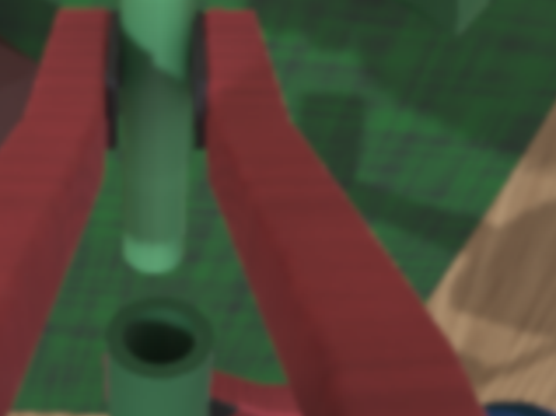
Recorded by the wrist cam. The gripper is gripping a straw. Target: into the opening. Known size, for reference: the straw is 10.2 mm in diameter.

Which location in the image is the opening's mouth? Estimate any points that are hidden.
[159, 336]
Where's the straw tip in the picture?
[153, 251]
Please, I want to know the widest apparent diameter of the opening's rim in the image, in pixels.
74 px
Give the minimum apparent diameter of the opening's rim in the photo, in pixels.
56 px
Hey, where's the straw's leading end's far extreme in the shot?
[154, 231]
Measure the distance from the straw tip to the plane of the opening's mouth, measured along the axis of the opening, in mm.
17.5 mm
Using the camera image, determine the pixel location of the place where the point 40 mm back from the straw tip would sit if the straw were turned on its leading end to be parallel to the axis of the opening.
[156, 53]
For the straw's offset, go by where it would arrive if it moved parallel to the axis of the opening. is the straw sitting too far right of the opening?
no
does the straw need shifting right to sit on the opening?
yes
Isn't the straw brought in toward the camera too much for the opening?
No
